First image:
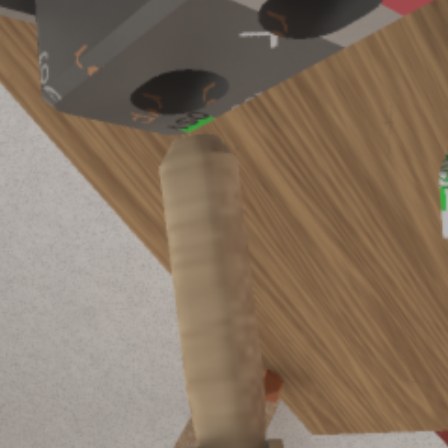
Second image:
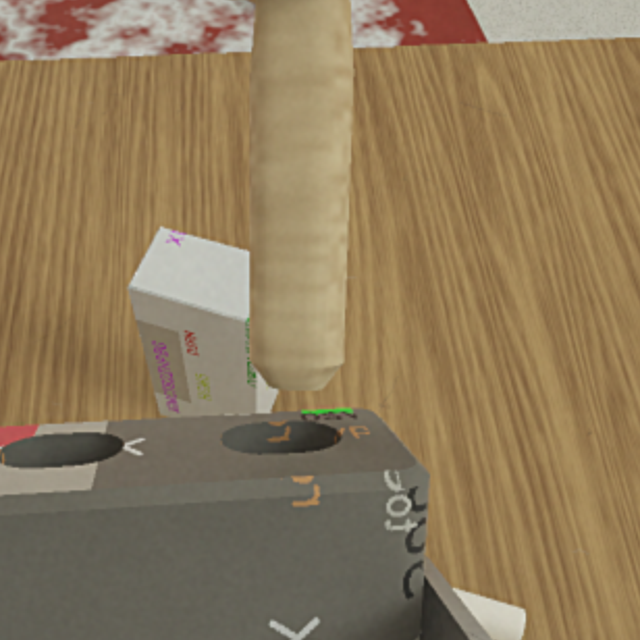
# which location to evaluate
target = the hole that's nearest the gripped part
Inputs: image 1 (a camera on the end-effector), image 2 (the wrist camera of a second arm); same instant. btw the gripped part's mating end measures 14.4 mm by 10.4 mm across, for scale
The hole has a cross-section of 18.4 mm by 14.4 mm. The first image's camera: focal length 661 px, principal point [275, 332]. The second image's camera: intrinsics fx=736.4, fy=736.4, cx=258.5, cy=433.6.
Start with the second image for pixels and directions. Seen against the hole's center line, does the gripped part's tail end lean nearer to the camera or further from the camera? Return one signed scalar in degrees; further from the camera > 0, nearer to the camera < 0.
4
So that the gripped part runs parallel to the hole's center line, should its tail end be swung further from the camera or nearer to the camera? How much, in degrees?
4 degrees nearer
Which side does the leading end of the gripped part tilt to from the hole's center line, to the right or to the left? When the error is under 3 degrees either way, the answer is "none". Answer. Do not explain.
none
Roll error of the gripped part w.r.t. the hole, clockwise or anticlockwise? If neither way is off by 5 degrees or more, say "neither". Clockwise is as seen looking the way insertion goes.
clockwise
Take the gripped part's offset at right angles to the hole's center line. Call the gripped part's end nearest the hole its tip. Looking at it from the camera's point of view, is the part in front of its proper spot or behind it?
behind
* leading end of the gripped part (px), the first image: [195, 140]
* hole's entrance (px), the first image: [179, 93]
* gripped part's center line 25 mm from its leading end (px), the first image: [212, 280]
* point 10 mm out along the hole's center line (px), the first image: [185, 151]
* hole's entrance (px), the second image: [280, 436]
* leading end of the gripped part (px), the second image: [295, 386]
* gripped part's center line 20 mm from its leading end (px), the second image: [298, 252]
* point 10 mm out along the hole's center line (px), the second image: [280, 372]
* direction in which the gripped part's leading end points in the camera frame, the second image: [0.00, 0.96, 0.28]
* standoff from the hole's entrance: 6 mm
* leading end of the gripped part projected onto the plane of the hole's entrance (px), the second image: [296, 424]
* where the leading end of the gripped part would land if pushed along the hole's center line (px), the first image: [192, 106]
